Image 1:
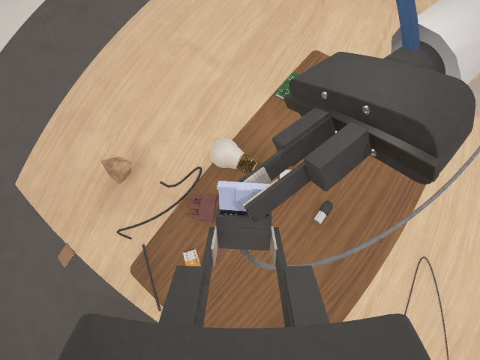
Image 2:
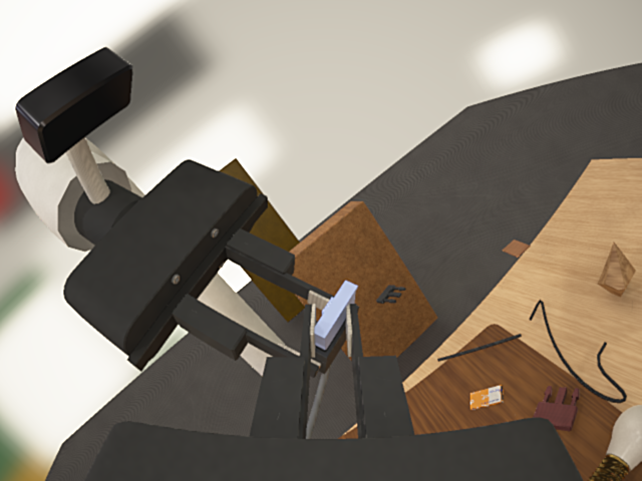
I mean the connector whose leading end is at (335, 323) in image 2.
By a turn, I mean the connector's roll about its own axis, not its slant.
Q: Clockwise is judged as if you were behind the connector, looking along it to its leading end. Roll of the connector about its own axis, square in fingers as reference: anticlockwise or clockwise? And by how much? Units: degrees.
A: Clockwise, 30°
